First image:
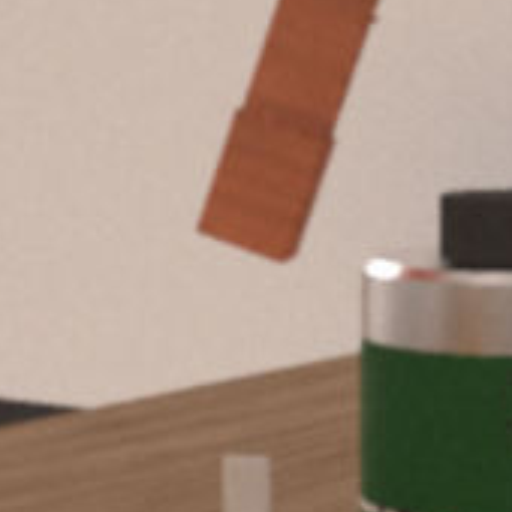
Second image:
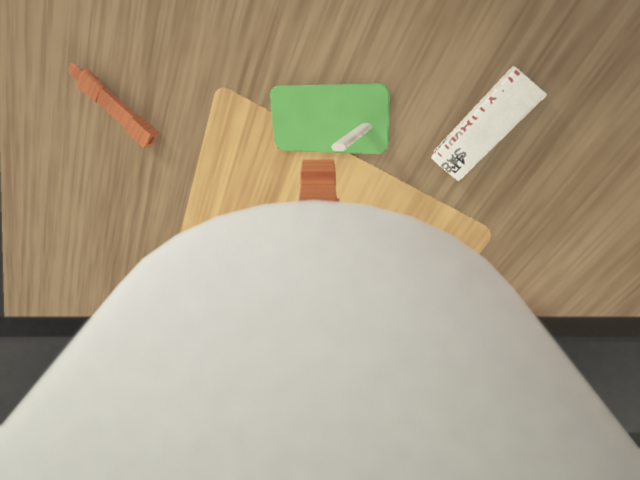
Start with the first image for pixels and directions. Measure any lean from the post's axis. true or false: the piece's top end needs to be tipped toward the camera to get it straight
false
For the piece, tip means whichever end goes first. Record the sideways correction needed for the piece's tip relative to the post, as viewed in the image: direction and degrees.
Right, 19°
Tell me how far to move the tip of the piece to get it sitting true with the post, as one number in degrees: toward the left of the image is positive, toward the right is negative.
-19°
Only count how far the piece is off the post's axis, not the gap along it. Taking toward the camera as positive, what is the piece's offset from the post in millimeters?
3 mm
